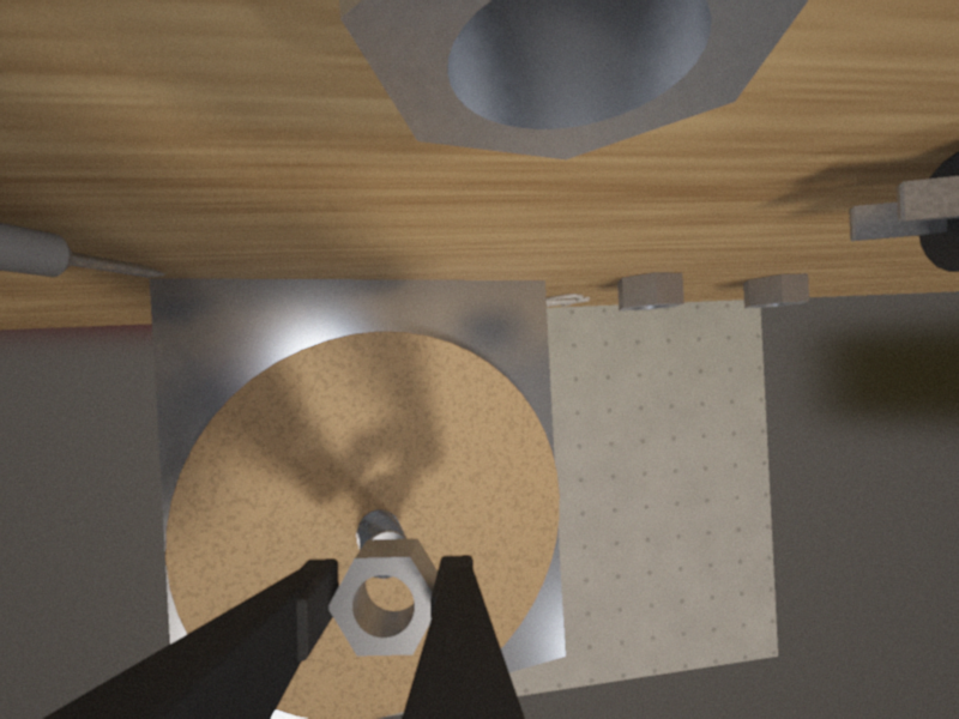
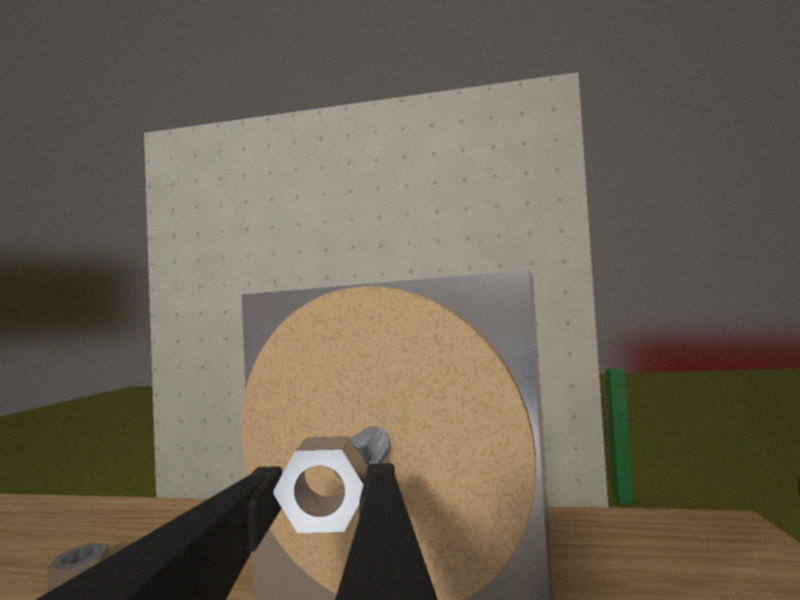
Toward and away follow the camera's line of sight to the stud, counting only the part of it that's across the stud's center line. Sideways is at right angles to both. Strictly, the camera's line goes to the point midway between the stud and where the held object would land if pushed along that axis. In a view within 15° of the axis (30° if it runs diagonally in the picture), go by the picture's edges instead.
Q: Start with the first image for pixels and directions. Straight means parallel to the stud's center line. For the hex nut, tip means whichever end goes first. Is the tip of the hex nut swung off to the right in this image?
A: Yes.
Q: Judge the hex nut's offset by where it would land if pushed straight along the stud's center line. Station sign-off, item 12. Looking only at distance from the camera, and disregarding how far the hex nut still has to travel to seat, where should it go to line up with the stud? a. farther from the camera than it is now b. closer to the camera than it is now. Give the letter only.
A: b
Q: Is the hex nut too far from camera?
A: Yes
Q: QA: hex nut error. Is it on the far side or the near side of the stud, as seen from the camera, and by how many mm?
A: Far side, 2.5 mm
